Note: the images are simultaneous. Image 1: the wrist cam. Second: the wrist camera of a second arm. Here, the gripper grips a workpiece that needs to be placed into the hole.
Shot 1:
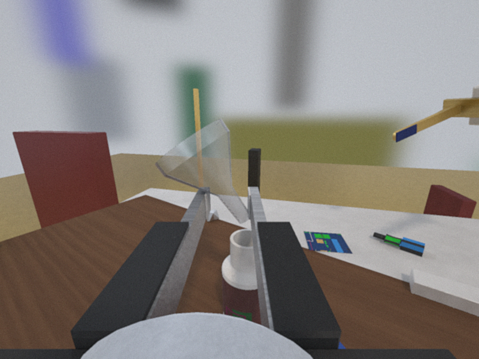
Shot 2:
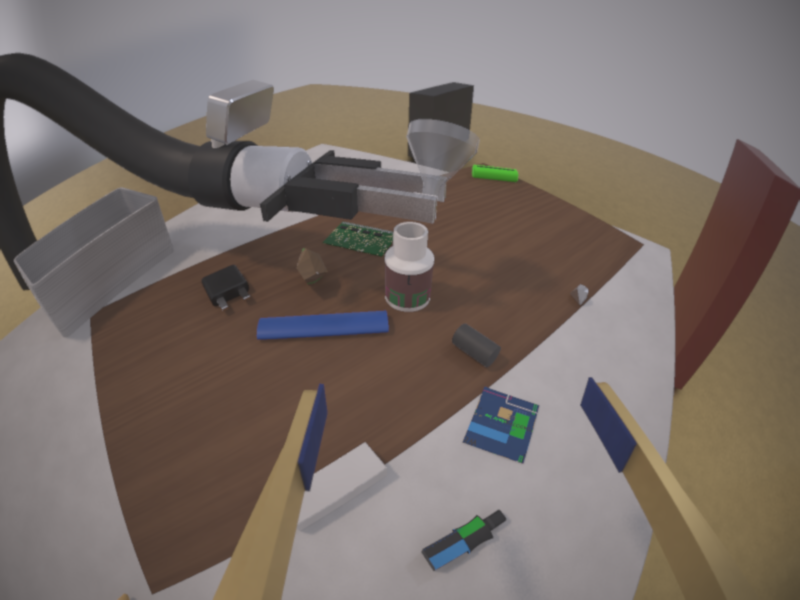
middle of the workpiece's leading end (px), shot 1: (245, 218)
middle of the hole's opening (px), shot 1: (247, 238)
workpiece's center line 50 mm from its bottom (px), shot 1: (206, 166)
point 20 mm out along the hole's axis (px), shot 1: (248, 213)
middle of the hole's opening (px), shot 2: (410, 230)
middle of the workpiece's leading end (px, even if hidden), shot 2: (424, 219)
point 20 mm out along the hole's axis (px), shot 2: (411, 208)
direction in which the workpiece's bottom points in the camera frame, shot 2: [-0.23, 0.96, 0.15]
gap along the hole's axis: 10.7 mm
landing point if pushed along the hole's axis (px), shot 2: (423, 231)
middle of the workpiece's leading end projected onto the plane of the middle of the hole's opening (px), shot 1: (245, 231)

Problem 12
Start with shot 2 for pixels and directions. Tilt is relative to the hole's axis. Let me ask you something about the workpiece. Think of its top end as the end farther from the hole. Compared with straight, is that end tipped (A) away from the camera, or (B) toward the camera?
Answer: A

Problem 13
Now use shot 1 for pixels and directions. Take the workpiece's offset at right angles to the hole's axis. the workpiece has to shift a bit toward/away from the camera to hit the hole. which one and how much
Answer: toward, 9.7 mm

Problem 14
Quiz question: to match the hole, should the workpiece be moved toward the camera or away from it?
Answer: Toward it
